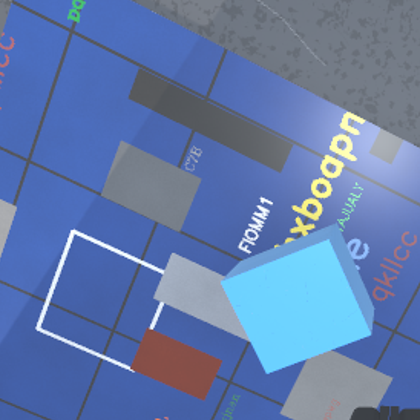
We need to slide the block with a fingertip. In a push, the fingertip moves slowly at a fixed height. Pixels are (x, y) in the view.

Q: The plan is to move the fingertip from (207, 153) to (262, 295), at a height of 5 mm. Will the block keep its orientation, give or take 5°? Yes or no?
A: No
